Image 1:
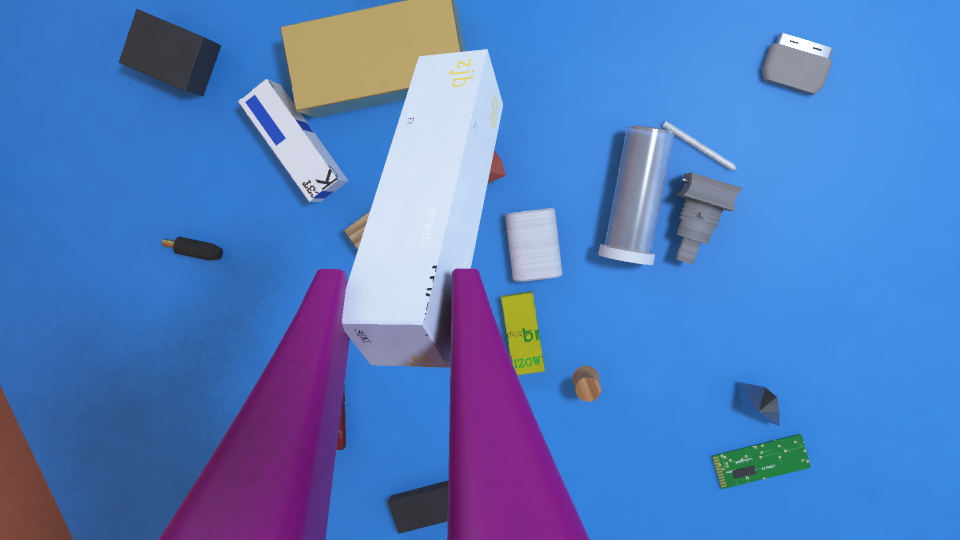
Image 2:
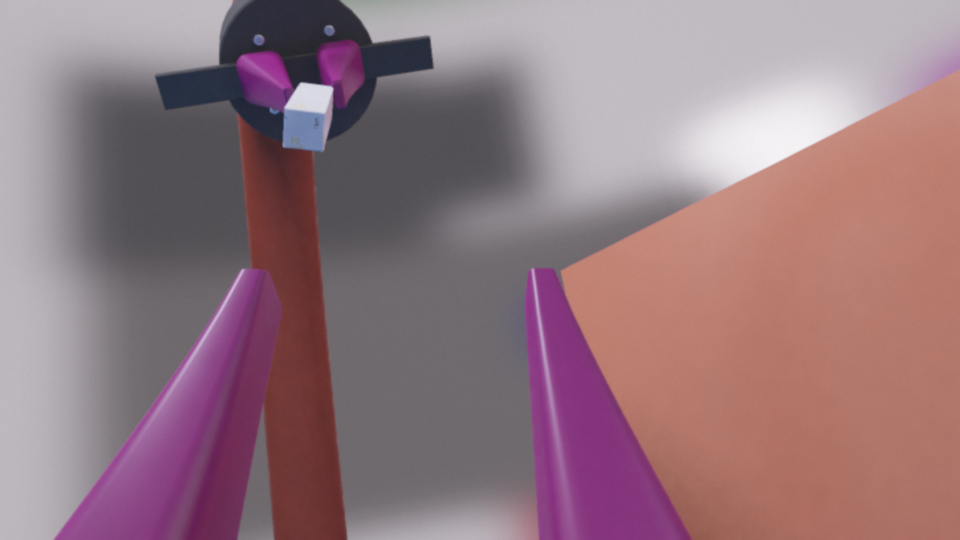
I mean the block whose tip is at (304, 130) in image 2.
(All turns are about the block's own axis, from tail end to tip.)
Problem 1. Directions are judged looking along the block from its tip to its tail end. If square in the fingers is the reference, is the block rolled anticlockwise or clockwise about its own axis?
clockwise

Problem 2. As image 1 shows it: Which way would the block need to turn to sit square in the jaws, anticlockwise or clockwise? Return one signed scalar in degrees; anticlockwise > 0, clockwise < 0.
-15
